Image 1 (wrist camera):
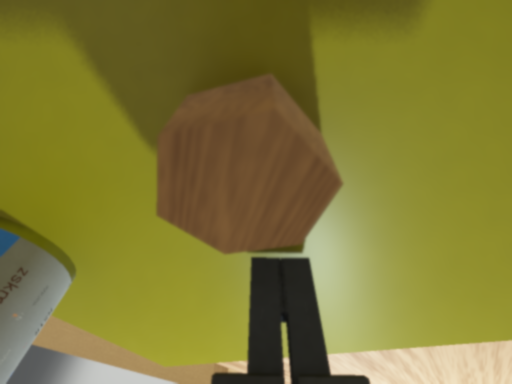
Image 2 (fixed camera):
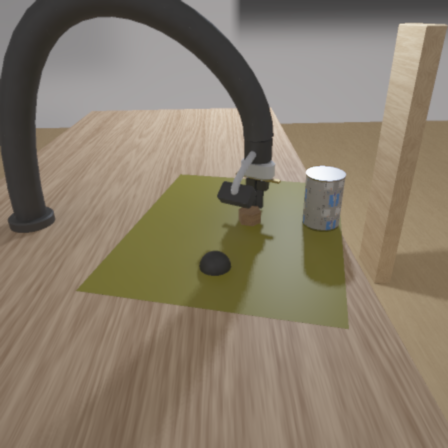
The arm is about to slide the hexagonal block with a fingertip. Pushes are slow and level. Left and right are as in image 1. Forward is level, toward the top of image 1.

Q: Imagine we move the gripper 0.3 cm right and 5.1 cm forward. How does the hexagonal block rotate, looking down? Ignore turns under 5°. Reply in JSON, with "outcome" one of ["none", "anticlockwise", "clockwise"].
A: {"outcome": "anticlockwise"}

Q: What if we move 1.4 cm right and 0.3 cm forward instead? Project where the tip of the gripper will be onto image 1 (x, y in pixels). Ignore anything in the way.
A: (310, 260)
